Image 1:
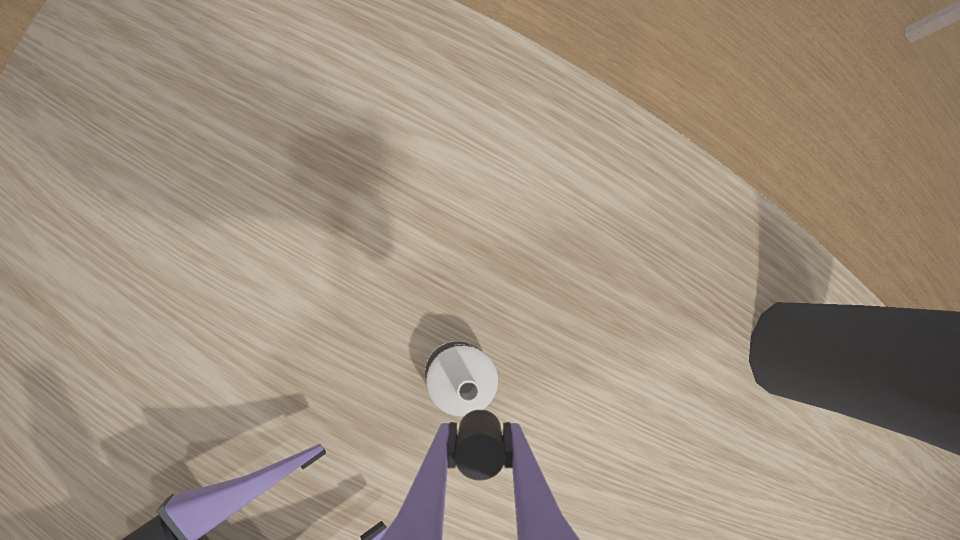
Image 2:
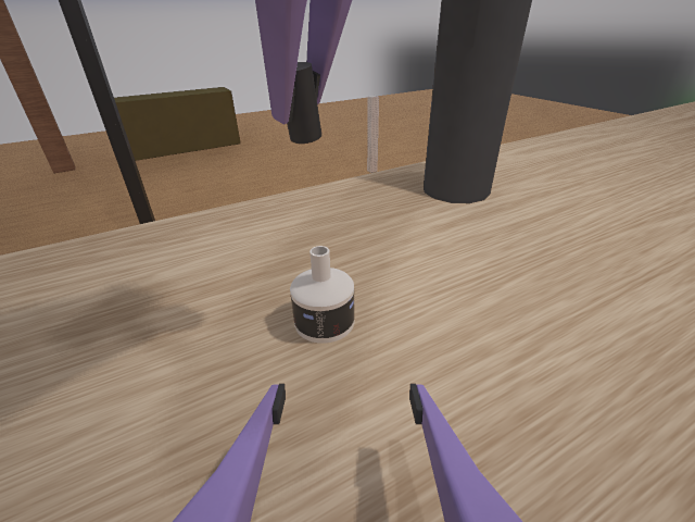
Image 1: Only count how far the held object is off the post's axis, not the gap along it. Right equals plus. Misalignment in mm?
-4.0 mm
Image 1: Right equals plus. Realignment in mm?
4.0 mm
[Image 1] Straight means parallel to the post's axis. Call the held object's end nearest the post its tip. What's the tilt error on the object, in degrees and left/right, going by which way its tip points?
9° right
